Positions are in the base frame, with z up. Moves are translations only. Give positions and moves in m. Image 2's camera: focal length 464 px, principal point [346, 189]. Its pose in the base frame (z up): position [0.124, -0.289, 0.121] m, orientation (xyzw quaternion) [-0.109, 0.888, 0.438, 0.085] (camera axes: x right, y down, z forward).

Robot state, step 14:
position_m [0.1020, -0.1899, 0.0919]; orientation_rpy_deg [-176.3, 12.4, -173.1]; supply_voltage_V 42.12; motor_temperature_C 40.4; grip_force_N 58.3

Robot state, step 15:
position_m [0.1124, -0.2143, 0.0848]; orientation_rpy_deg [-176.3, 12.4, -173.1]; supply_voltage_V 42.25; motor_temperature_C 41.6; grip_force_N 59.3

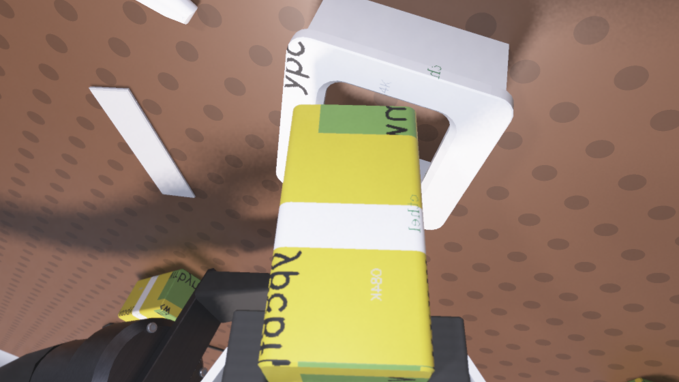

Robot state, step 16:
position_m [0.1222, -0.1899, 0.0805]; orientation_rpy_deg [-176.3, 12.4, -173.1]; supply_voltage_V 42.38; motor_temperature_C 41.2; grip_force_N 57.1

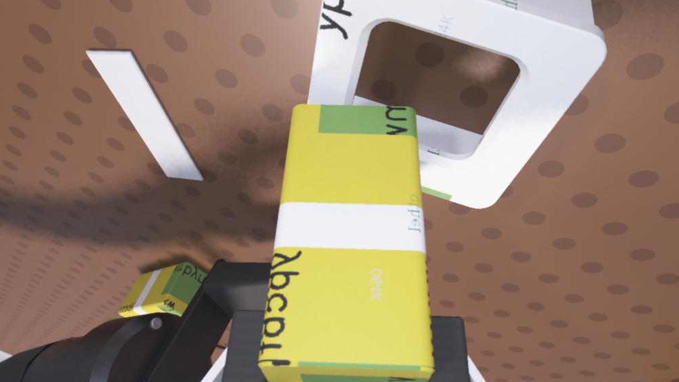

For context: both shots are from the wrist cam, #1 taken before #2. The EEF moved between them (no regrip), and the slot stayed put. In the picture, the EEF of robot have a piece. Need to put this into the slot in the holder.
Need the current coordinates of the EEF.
[0.1222, -0.1899, 0.0805]

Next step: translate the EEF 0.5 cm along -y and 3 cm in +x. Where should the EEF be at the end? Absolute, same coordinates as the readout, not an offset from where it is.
[0.1522, -0.1949, 0.0805]

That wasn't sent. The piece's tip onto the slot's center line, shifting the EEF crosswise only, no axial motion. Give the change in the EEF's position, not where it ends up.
[-0.0156, -0.0170, 0.0000]

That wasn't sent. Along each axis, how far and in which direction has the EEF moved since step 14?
[0.0202, 0.0000, -0.0114]

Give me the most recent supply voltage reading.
42.38 V
